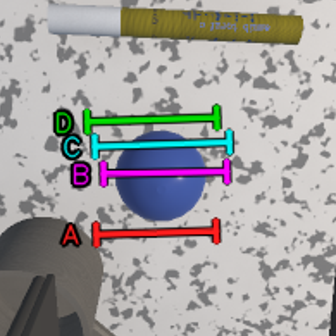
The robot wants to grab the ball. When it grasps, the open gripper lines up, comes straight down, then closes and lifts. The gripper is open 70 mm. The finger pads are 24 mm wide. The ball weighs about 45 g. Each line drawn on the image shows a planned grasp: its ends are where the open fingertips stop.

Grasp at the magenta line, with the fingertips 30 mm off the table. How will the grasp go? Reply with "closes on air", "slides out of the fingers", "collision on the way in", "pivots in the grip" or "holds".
holds
